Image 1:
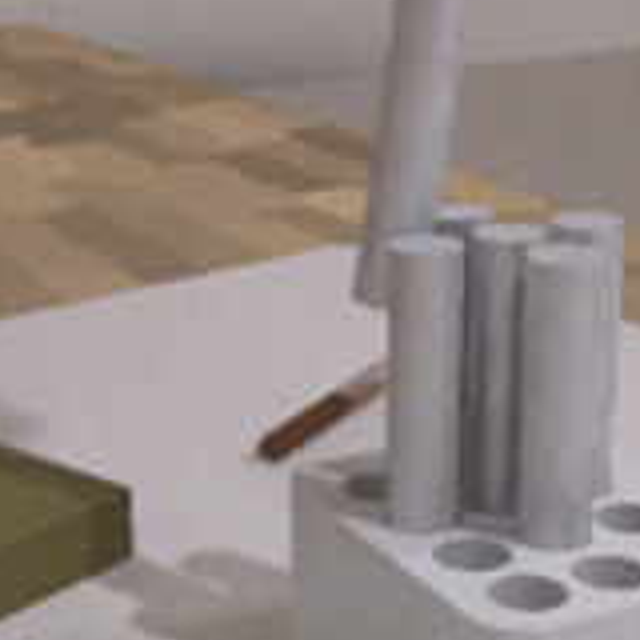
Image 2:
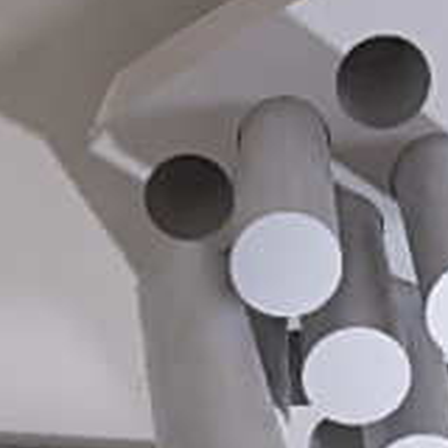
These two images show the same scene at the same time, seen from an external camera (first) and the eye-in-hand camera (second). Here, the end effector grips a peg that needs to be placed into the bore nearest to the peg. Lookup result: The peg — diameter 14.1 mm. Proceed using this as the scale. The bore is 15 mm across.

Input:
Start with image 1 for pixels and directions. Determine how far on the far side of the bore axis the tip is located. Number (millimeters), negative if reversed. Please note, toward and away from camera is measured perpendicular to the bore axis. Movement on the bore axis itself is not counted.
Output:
-0.1
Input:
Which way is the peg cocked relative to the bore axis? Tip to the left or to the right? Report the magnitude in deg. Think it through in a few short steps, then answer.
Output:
Tip at (386, 300)
50 mm back along its center line: (424, 49)
If it were straight, that would be at (388, 46)
The difference has a component of 36.5 px to the right
At about 5.33 px/mm, that's 36.5 / 5.33 = 6.8 mm
Its tail end leans asin(6.8 / 50) = 8° that way, so its tip points to the left
=> 8 deg left
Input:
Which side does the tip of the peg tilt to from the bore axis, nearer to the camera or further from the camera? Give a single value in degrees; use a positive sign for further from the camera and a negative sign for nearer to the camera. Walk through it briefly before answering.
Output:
If it were straight, the peg would be seen about 73° from end-on
It's seen about 73° from end-on
Its tail end leans 73 - 73 = 0°
=> 0
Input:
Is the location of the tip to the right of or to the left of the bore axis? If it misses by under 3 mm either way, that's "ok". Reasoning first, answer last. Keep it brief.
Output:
Tip at (386, 300), bore at (375, 487)
Gap along the axis ≈ 39.9 mm
Pushed straight in, it lands at (384, 488)
Its miss has a component of 8.9 px to the right
Scale that way ≈ 4.94 px/mm
Offset = 8.9 / 4.94 = 1.8 mm
=> ok
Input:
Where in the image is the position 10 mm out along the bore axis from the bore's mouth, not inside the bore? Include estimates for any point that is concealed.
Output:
(375, 441)
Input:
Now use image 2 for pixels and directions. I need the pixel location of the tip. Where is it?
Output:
(186, 288)
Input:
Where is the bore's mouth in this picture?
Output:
(188, 198)
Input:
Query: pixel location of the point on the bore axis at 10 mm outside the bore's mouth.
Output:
(185, 217)
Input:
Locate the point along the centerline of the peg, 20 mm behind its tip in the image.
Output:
(199, 348)
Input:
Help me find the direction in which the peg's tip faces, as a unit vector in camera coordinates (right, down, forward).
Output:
[-0.07, -0.47, 0.88]
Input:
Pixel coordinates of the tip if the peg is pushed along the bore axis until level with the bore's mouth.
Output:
(199, 198)
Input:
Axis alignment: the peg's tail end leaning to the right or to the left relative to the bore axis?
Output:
right
